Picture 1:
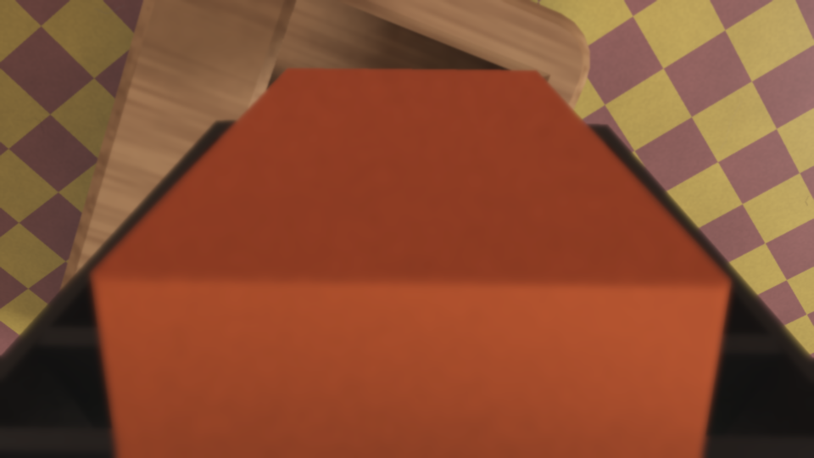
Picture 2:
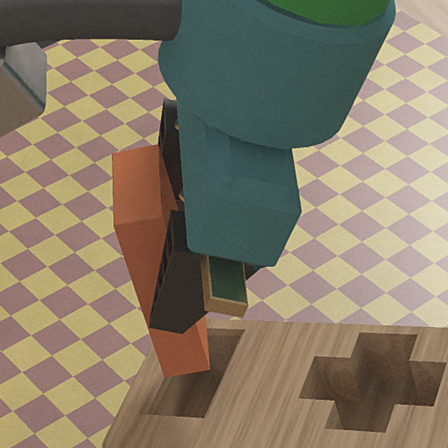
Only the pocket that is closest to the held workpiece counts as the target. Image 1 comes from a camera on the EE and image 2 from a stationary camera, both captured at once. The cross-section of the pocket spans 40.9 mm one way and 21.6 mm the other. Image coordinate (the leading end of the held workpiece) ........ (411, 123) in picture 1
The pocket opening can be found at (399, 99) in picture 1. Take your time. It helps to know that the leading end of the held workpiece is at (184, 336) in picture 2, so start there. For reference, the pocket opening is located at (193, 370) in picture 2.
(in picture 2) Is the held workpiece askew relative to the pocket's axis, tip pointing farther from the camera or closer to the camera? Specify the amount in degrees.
7.7 degrees farther

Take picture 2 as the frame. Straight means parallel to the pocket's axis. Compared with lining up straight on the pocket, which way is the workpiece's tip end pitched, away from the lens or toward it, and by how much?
Away from the lens, 7.7°

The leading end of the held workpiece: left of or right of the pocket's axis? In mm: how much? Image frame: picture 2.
1.1 mm right

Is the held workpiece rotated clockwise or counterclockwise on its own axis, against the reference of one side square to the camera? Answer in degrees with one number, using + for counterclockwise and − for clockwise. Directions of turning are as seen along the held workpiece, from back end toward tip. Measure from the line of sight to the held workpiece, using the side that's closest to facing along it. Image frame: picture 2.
-10.0

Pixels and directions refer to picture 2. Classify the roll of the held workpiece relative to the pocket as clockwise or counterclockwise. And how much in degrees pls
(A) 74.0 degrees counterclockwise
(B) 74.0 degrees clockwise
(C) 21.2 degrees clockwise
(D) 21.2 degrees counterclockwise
D

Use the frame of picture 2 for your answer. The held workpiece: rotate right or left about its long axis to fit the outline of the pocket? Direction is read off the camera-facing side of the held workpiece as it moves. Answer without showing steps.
Left
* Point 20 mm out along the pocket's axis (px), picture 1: (415, 120)
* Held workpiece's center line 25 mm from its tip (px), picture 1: (411, 172)
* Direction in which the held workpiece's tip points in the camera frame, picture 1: [0.01, -0.35, 0.94]
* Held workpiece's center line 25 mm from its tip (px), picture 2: (168, 285)
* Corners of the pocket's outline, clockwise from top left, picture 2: (184, 330), (239, 332), (202, 414), (145, 410)
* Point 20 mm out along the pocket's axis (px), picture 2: (178, 327)
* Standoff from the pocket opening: 15.9 mm
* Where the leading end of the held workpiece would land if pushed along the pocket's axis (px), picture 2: (196, 370)
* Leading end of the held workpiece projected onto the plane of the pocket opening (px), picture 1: (399, 105)

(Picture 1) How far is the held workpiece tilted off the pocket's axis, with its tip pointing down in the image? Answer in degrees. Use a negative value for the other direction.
-2.4
